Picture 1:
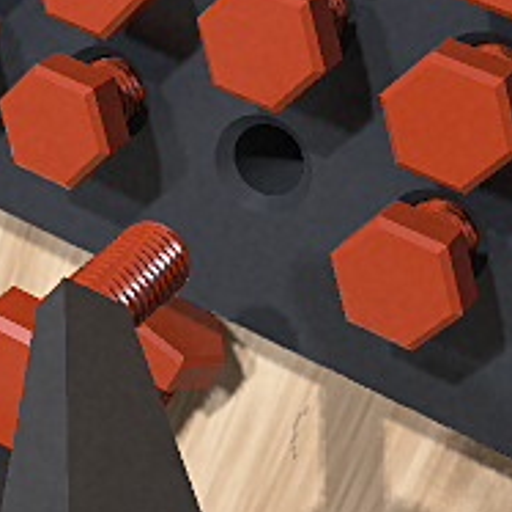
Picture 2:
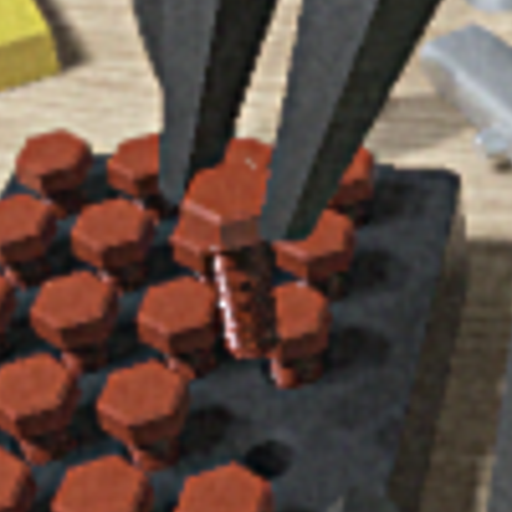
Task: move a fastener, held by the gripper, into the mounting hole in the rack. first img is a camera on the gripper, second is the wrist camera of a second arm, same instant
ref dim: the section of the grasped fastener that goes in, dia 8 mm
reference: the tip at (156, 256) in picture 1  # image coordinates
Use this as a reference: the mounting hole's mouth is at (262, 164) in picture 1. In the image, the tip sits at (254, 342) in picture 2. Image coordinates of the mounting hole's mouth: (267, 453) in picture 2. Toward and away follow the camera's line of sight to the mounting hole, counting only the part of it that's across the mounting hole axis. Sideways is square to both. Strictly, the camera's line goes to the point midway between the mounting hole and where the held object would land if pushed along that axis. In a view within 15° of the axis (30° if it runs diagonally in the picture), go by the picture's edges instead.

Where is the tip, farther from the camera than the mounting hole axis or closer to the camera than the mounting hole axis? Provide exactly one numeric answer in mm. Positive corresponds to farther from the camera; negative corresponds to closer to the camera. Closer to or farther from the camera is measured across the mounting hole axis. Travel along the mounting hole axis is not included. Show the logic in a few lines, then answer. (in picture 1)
Picture 1: tip at (156, 256), mounting hole at (262, 164)
Picture 2: tip at (254, 342), mounting hole at (267, 453)
Let g be the gap along the axis, d the offset away from picture 1's camera, and s the offset downward in picture 1
s ≈ 0.4 mm
In picture 1 it looks 13.8 mm out along the axis: 0.52 g + 0.85 d = 13.8
In picture 2 it looks 16.3 mm out along the axis: 0.7 g - 0.56 d + 0.44 s = 16.3
Solving: g = 24.2 mm, d = 1.4 mm
=> 1.4
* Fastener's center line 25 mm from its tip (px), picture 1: (26, 368)
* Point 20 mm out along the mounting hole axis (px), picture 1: (182, 230)
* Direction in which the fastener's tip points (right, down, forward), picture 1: [0.51, -0.31, 0.80]
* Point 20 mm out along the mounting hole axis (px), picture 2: (249, 360)
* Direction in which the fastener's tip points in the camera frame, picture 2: [0.04, 0.80, 0.59]
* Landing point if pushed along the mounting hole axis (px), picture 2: (275, 456)
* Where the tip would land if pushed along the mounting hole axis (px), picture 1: (256, 174)

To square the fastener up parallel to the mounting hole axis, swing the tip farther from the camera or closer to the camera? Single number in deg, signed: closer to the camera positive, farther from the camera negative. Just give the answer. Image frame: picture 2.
0

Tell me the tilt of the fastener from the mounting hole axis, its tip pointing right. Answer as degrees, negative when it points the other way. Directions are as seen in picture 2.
-1
